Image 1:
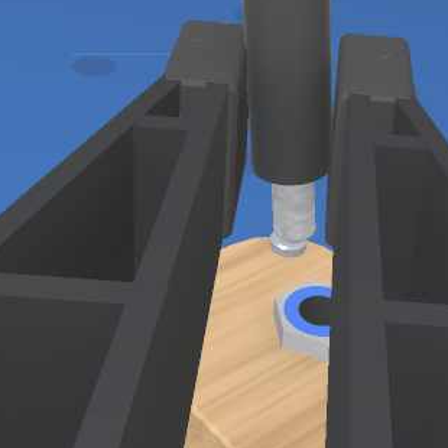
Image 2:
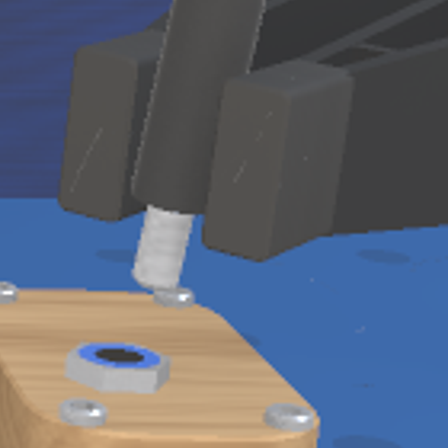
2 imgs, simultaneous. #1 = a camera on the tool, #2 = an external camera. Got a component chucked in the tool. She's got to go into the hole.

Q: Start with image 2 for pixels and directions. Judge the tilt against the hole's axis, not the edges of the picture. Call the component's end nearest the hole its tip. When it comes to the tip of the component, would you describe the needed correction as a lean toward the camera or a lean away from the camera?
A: Toward
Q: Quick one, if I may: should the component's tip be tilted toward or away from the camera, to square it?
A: Toward
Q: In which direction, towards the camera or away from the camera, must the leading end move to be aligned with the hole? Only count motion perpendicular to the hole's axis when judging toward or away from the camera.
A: away
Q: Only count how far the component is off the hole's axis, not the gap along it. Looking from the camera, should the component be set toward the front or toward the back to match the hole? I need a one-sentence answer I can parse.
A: It should be set toward the back.
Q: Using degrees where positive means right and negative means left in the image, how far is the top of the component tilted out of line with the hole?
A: 6°
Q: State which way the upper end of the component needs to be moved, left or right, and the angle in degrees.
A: Left, 6 degrees
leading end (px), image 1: (294, 234)
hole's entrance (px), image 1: (320, 310)
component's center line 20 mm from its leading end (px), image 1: (290, 100)
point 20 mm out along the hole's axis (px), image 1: (339, 188)
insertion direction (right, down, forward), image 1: [-0.14, 0.88, 0.46]
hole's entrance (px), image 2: (119, 355)
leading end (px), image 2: (153, 284)
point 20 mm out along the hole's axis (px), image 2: (135, 199)
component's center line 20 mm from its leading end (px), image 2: (189, 128)
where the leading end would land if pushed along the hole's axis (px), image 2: (144, 368)
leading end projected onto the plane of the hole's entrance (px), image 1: (286, 297)
